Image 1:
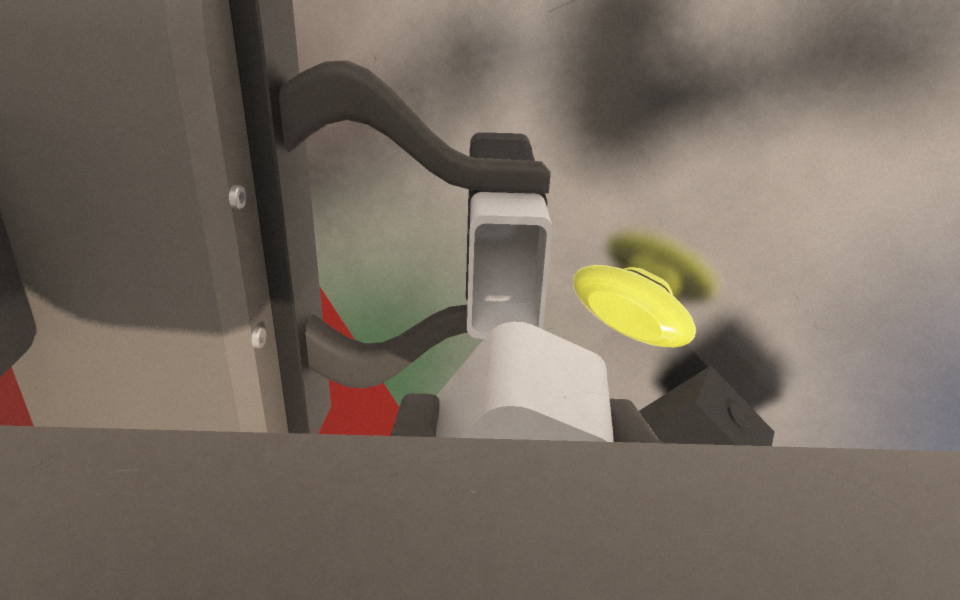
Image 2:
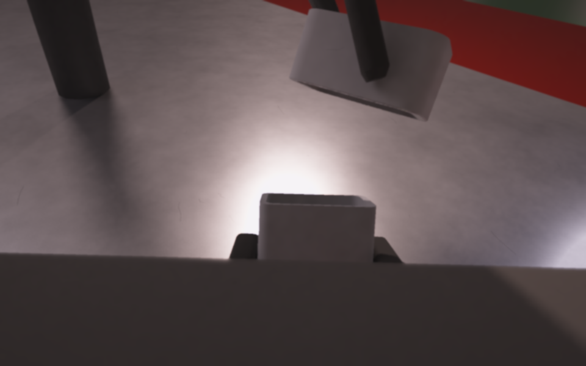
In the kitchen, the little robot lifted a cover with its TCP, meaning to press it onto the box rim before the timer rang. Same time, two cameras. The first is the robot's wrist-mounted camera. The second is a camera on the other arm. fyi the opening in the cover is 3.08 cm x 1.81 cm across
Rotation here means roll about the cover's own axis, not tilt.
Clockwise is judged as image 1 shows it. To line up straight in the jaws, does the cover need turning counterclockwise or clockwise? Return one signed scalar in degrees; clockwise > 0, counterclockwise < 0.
-26.8

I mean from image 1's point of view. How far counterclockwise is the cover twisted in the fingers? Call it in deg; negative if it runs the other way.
-26.8

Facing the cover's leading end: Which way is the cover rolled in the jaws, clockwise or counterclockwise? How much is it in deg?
Counterclockwise, 26.8 degrees

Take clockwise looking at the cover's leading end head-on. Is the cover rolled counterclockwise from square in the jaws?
Yes
